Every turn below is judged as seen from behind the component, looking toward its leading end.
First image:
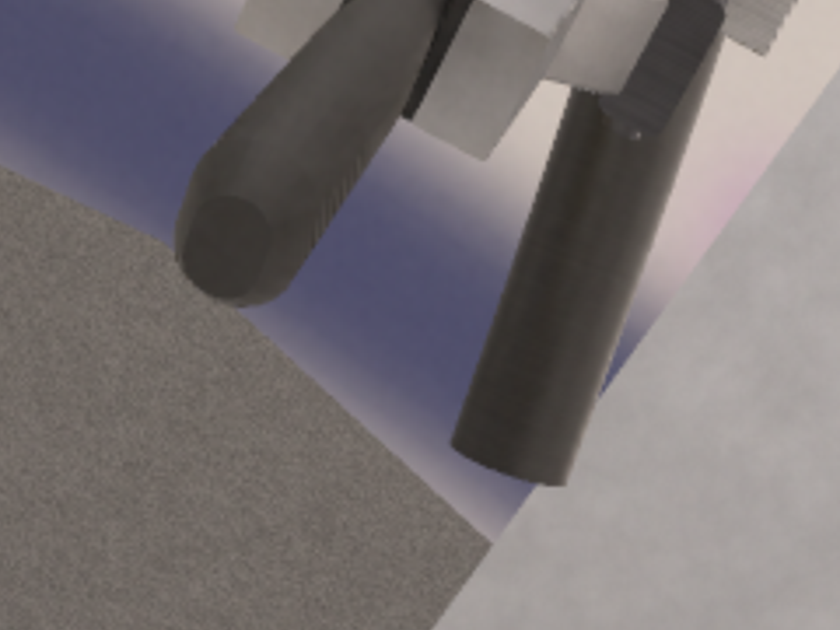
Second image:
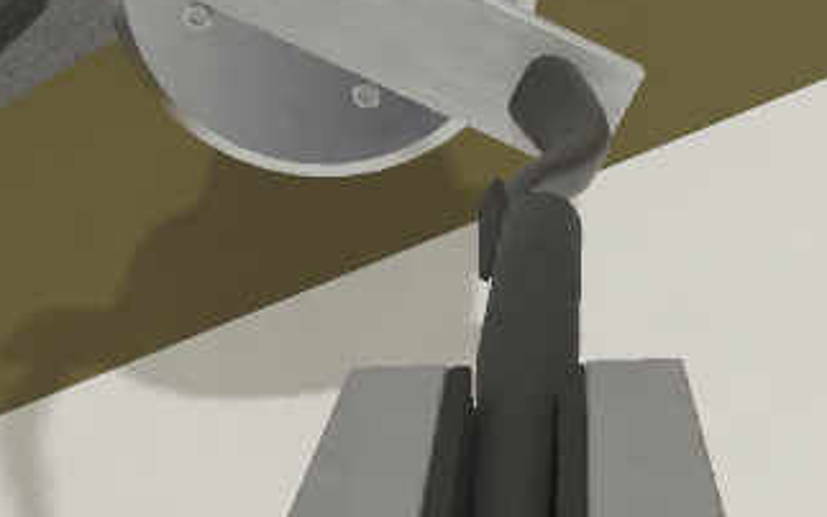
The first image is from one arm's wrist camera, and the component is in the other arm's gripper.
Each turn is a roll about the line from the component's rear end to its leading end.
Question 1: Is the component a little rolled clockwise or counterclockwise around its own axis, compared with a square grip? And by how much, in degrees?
Clockwise, 5°
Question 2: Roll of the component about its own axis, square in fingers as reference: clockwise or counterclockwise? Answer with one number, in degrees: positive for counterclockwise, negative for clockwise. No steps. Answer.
-5
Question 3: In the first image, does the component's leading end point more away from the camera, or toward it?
Toward
